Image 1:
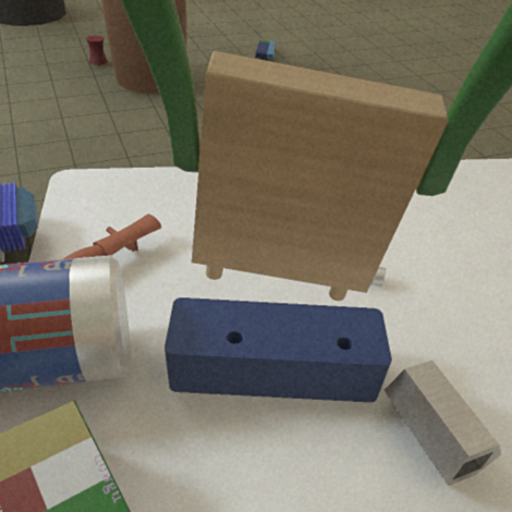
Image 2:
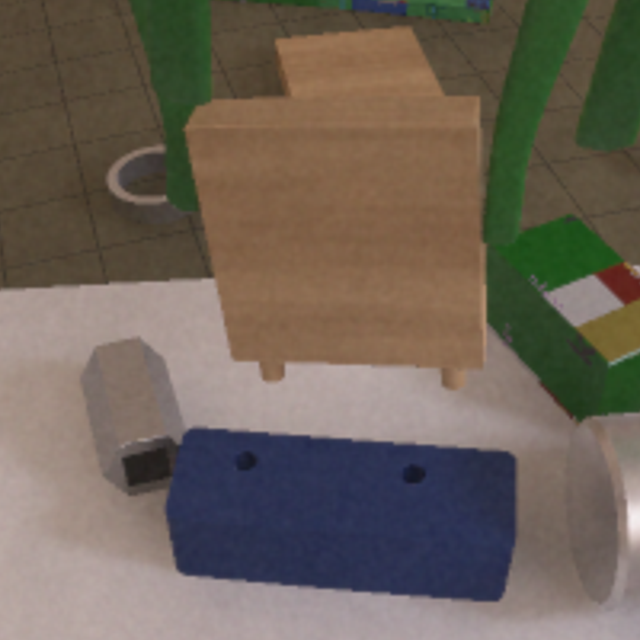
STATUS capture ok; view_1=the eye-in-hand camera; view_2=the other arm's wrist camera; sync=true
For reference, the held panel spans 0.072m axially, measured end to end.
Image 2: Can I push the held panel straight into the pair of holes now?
Not yet. Tilt the held panel's tail end 5° to the right and 4° toward the viewer, pivoting on its lower end. Turn it 3° anticlockwise, as seen from its tail end. Shift the held panel 8 mm to the left and 1 mm toward the viewer. Then guide it straight in.
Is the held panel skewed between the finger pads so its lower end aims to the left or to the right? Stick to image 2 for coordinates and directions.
Right
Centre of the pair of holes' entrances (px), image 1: (289,340)
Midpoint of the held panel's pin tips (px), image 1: (275,285)
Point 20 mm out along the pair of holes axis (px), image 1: (295,304)
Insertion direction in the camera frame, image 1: [-0.05, 0.69, 0.72]
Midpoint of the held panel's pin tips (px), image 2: (362,379)
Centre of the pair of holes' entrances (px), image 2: (328,467)
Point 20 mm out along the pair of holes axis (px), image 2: (327,414)
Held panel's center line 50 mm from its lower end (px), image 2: (342,201)
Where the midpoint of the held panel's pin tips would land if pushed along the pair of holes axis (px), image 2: (360,463)
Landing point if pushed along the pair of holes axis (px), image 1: (269,343)
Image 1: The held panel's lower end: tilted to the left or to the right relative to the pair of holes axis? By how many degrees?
Left, 6°
